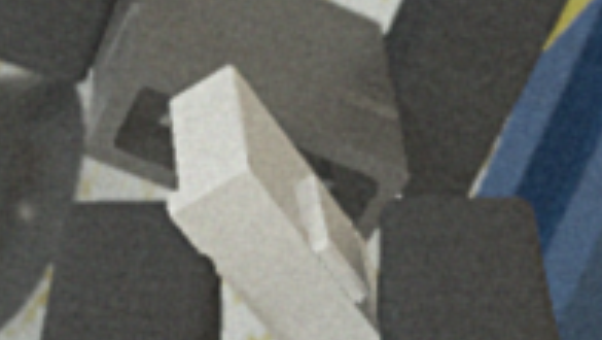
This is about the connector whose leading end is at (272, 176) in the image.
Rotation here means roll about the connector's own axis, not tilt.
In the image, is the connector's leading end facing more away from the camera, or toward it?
Away
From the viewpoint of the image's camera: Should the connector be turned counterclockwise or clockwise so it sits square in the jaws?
Clockwise
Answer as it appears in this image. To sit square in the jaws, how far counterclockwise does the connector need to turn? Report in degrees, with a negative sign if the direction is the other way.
-31
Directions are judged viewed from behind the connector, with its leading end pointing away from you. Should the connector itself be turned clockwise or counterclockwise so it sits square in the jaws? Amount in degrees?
31° clockwise
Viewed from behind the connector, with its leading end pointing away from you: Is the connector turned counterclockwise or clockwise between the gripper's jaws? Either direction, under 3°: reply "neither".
Counterclockwise
